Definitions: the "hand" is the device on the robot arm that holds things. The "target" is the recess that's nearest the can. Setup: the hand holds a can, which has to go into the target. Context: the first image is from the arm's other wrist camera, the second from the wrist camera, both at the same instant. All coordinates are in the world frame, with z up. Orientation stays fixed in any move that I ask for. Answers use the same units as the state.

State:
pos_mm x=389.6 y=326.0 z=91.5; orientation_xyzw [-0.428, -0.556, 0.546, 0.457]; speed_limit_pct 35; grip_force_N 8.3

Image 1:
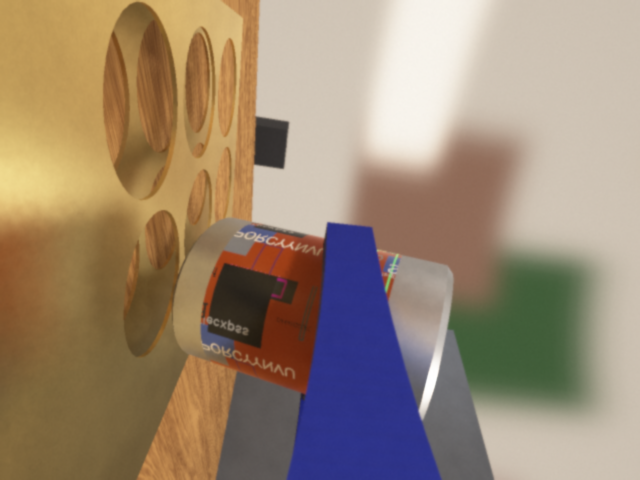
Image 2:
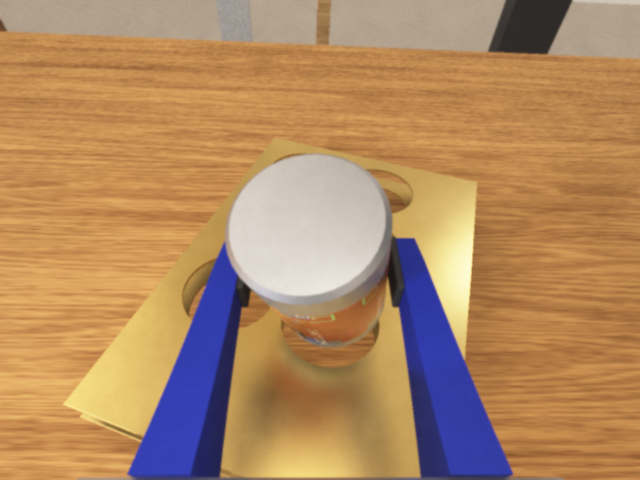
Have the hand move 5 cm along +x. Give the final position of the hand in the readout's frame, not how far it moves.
x=439.6 y=326.0 z=91.5
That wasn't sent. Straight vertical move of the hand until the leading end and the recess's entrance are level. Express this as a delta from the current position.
x=0.0 y=0.0 z=-20.0
